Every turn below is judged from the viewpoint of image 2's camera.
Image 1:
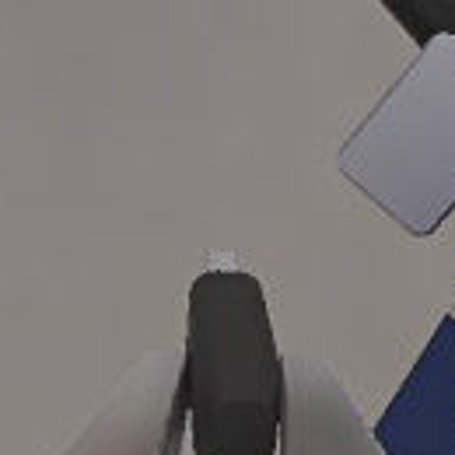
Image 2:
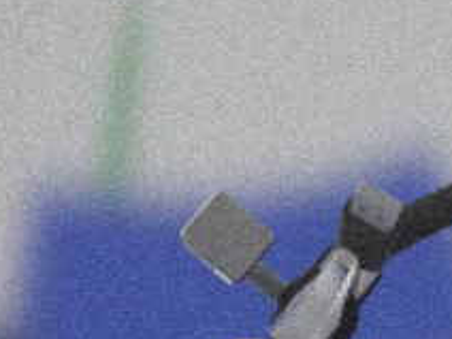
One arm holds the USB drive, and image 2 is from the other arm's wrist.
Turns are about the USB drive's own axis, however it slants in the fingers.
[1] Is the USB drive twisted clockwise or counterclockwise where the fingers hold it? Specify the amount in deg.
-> 5° counterclockwise
